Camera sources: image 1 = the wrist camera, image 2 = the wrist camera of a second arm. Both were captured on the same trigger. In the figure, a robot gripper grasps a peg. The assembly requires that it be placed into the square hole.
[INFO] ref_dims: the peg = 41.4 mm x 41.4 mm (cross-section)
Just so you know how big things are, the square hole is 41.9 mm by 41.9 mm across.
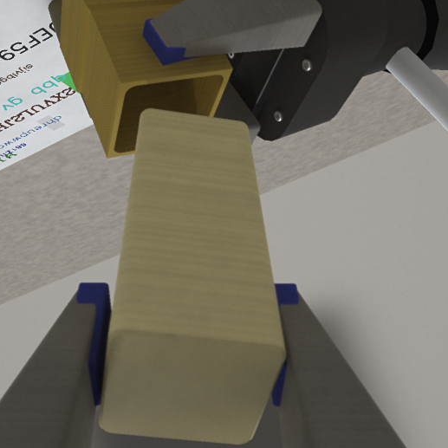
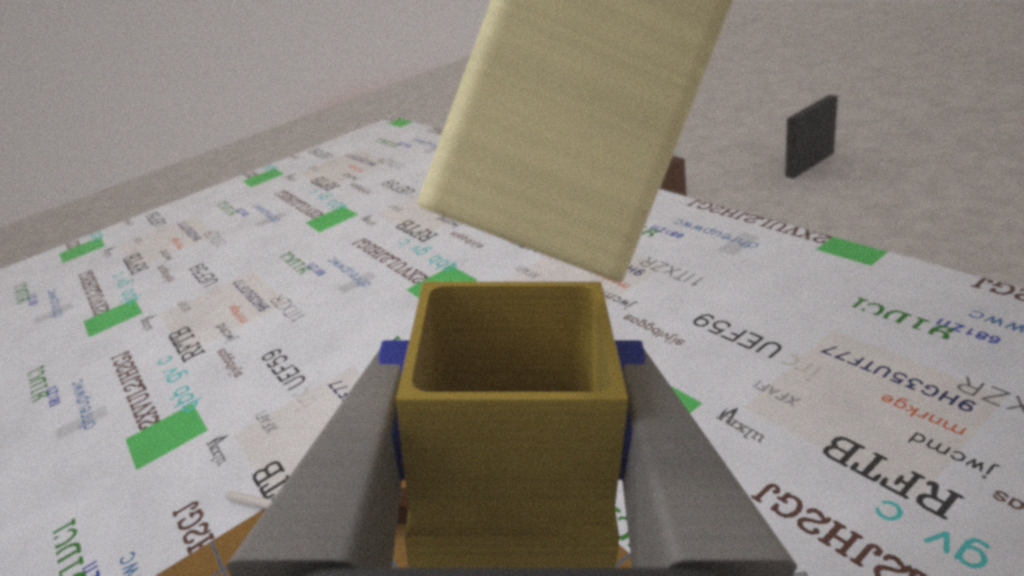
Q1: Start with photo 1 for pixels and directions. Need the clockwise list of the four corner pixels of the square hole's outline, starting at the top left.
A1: [126, 86], [226, 73], [200, 138], [112, 154]
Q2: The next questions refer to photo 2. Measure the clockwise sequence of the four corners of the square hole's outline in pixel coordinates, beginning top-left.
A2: [430, 285], [593, 285], [615, 392], [408, 392]
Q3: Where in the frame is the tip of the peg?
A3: [512, 242]
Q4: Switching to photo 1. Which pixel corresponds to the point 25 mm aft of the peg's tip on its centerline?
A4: [187, 197]
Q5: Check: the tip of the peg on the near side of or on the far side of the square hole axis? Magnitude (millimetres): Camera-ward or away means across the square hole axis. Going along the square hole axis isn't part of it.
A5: 0 mm
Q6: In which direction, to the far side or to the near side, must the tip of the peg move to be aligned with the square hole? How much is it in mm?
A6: 0 mm
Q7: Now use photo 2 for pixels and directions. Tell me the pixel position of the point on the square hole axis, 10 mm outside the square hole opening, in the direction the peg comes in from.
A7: [511, 295]
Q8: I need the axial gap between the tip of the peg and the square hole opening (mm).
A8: 23
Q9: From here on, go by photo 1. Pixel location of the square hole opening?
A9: [167, 115]
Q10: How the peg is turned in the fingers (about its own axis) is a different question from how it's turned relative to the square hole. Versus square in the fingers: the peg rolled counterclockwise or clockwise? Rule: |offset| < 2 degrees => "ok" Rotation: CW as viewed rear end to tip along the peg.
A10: Clockwise
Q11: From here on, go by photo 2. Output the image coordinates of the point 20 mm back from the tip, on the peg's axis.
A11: [546, 153]
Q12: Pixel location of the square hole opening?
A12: [511, 332]
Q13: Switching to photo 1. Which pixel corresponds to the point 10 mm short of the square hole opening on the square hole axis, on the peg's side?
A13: [175, 134]
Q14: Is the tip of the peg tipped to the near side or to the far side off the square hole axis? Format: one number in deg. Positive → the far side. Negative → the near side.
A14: 32
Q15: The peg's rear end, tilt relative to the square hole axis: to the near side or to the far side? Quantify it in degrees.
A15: 32 degrees to the near side
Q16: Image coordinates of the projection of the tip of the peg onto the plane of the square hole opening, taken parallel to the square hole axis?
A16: [167, 115]
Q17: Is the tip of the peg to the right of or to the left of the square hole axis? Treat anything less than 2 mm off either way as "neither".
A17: neither
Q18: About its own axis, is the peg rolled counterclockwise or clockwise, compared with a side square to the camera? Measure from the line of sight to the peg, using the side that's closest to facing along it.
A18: Clockwise
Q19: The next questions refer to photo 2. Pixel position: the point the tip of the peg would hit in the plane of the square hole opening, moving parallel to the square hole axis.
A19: [512, 332]
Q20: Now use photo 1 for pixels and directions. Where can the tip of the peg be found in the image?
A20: [187, 160]
